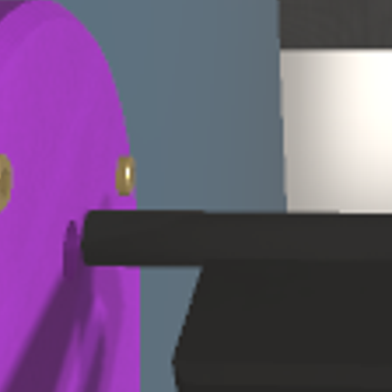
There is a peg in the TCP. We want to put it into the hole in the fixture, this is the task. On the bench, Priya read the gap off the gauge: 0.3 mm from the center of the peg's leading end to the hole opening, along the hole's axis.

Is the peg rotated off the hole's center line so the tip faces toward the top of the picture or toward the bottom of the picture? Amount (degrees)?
up, 0.7°
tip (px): (89, 237)
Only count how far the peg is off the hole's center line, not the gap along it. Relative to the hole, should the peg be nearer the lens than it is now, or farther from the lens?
Nearer
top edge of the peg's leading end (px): (91, 209)
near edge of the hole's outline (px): (62, 252)
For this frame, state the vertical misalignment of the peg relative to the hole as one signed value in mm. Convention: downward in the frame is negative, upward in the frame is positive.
+1.5 mm
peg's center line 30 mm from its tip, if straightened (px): (363, 237)
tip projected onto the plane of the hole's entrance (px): (86, 237)
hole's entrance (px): (70, 251)
